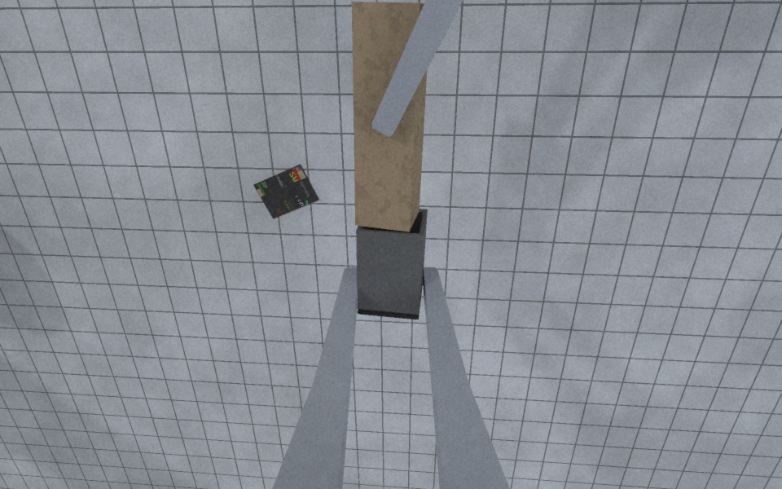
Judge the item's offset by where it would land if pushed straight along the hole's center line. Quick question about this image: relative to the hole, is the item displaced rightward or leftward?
It's displaced leftward.
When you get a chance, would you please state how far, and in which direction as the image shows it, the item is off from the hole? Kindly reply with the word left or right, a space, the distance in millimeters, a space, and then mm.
left 2.1 mm
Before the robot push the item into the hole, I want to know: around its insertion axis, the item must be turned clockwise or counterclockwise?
Counterclockwise
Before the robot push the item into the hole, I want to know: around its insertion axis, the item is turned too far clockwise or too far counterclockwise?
Too far clockwise
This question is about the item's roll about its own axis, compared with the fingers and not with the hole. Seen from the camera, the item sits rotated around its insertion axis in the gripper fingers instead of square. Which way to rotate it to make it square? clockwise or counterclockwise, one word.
counterclockwise
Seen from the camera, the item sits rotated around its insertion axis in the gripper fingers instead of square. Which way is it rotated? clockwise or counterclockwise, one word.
clockwise
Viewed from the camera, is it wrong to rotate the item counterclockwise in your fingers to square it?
No
